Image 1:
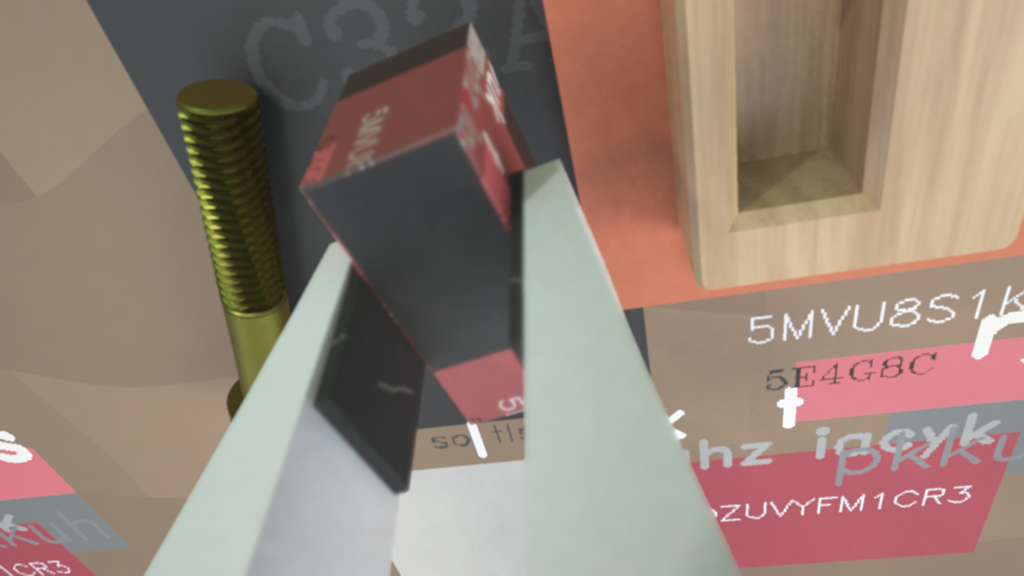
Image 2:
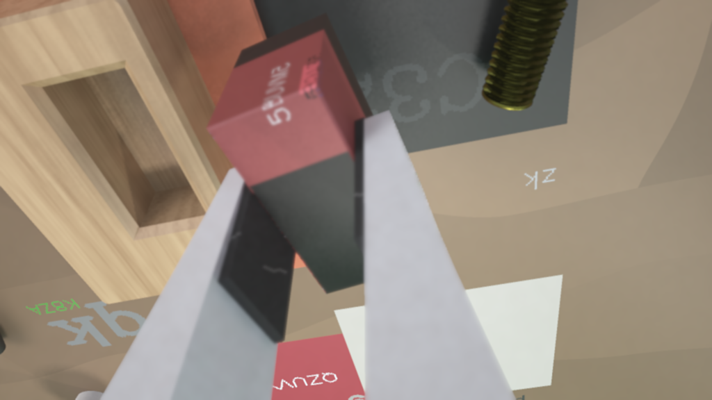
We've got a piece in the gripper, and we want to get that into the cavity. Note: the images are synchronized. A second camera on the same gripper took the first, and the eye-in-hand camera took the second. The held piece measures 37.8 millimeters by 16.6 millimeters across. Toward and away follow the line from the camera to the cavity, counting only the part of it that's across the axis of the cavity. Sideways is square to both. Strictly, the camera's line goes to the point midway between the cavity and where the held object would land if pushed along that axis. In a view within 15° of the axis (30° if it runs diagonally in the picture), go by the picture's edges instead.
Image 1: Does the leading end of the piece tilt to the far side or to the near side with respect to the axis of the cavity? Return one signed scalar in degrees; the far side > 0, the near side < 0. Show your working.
Leading end at x=474, y=172
20 mm back along its center line: x=467, y=261
If it were straight, that would be at x=461, y=261
The difference has a component of 2.1 px to the far side
At about 7.29 px/mm, that's 2.1 / 7.29 = 0.3 mm
Its back end leans asin(0.3 / 20) = 1° that way, so its leading end points to the near side
So: -1
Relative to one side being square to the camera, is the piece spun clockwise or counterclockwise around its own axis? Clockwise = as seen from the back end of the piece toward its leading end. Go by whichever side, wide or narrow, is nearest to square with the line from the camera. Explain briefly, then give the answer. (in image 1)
Across its leading end, its midline runs from x=421, y=193 to x=530, y=151
Square to the camera, that would run from x=414, y=167 to x=534, y=178
So it's rolled about 29° counterclockwise
So: Counterclockwise
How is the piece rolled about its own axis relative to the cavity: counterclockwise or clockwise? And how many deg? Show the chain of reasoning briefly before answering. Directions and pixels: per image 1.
Across its leading end, its midline runs from x=421, y=193 to x=530, y=151
Matched to the cavity, that would run from x=416, y=184 to x=534, y=161
So it's rolled about 11° counterclockwise
So: Counterclockwise, 11°
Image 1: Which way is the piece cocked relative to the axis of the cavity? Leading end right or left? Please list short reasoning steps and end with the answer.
Leading end at x=474, y=172
20 mm back along its center line: x=467, y=261
If it were straight, that would be at x=461, y=261
The difference has a component of 5.5 px right
At about 8.38 px/mm, that's 5.5 / 8.38 = 0.7 mm
Its back end leans asin(0.7 / 20) = 2° that way, so its leading end points left
So: Left
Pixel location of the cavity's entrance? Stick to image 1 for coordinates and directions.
x=809, y=85
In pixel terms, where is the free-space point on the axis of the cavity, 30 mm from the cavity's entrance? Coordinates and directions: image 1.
x=903, y=215
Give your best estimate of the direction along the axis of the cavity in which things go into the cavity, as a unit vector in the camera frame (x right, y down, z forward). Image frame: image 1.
[0.04, -0.63, 0.78]
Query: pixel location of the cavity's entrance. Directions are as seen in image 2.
x=130, y=163
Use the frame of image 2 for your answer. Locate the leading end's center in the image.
x=329, y=118
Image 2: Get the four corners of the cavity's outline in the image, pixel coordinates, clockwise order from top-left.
x=36, y=91, x=121, y=72, x=205, y=220, x=137, y=233
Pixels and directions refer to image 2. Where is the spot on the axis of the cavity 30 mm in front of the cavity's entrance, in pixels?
x=72, y=267
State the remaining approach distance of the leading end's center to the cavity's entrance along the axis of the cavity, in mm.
3.0 mm
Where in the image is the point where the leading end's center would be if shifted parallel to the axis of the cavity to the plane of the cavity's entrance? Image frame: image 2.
x=329, y=110
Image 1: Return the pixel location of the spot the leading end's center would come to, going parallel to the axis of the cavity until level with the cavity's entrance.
x=476, y=161
